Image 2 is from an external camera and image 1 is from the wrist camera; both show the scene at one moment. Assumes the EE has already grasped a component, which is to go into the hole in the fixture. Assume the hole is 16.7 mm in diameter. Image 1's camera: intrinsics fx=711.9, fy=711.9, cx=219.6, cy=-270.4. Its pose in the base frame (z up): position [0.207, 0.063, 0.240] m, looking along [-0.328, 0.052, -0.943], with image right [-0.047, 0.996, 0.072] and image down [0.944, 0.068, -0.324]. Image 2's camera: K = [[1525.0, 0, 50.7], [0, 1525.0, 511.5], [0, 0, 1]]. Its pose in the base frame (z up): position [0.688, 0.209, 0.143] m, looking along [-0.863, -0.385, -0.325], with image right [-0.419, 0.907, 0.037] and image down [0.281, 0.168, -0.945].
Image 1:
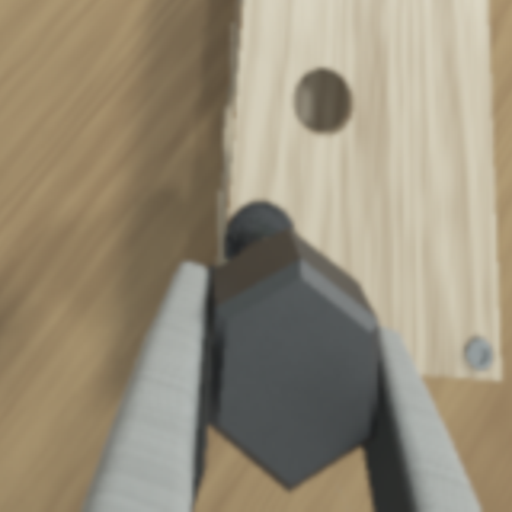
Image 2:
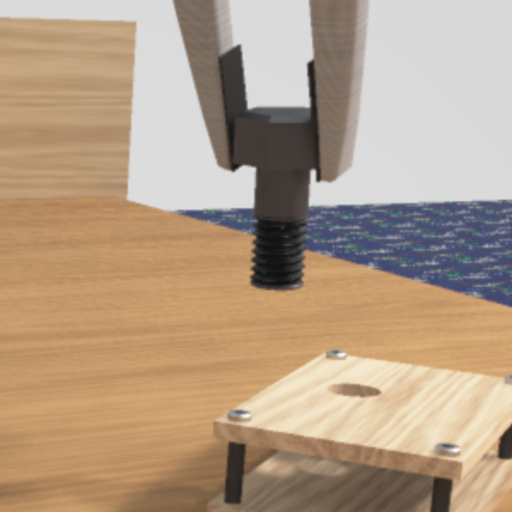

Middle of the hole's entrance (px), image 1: (323, 101)
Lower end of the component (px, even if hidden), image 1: (259, 240)
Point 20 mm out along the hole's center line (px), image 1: (340, 115)
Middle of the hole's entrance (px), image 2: (353, 390)
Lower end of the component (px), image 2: (276, 285)
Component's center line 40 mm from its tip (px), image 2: (284, 144)
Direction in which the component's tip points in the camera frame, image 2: [0.00, 0.93, 0.36]
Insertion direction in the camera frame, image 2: [-0.04, 0.94, 0.33]
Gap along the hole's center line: 33 mm
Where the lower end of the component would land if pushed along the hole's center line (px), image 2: (266, 396)
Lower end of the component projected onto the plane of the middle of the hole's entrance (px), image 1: (243, 194)
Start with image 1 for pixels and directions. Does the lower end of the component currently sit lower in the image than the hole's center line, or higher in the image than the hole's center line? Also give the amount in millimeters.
Lower, 21 mm
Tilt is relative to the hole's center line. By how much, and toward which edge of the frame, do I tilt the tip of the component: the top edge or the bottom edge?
3° toward the bottom edge
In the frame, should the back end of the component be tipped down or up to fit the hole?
up
